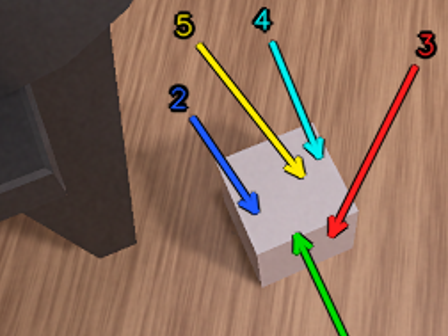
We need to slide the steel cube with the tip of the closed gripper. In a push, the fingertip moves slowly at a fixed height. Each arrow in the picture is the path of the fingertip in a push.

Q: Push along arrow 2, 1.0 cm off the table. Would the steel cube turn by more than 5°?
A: Yes.
